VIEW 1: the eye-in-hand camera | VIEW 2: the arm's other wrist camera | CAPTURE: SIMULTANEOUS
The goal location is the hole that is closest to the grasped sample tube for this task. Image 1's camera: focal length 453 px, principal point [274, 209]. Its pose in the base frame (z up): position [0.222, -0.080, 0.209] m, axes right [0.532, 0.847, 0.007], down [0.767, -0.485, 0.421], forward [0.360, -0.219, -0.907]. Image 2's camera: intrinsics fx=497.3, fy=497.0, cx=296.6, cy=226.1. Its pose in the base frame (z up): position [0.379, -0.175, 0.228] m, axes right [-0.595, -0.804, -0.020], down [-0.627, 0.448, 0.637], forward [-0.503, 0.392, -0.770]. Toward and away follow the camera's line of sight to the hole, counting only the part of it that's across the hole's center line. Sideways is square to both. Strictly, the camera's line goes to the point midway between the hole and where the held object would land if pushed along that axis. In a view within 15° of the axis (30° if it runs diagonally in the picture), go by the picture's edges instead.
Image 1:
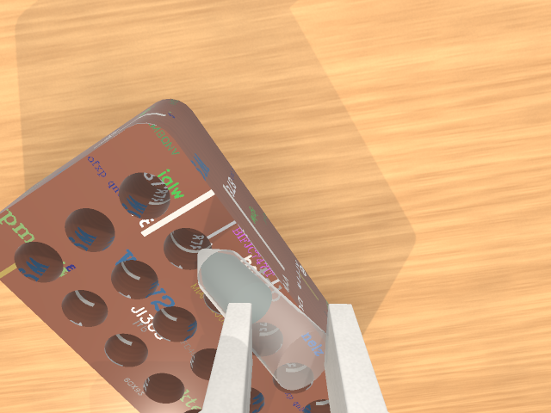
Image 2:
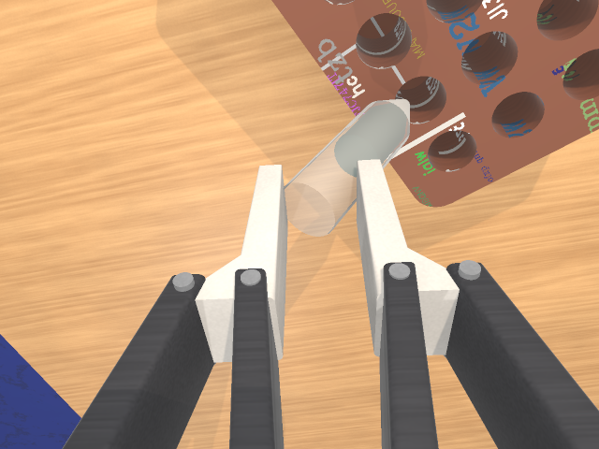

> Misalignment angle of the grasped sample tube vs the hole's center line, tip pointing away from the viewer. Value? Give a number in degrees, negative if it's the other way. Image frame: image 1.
+12
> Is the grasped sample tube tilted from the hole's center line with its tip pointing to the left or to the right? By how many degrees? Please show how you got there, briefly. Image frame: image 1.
Tip at [203, 253]
50 mm back along its center line: [265, 318]
If it were straight, that would be at [181, 336]
The difference has a component of 76.3 px to the right
At about 3.15 px/mm, that's 76.3 / 3.15 = 24.2 mm
Its rear end leans asin(24.2 / 50) = 29° that way, so its tip points to the left
Final answer: left, 29°
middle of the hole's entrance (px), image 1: [187, 249]
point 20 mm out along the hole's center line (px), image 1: [178, 276]
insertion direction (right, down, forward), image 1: [-0.01, -0.42, 0.91]
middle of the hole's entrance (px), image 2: [420, 100]
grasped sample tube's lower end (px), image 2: [404, 104]
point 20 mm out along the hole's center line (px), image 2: [429, 125]
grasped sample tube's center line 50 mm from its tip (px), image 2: [342, 171]
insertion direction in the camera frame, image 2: [0.02, -0.64, 0.77]
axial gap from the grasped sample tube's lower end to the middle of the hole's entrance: 3.1 mm
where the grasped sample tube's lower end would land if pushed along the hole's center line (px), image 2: [402, 101]
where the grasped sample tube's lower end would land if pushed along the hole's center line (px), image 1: [204, 250]
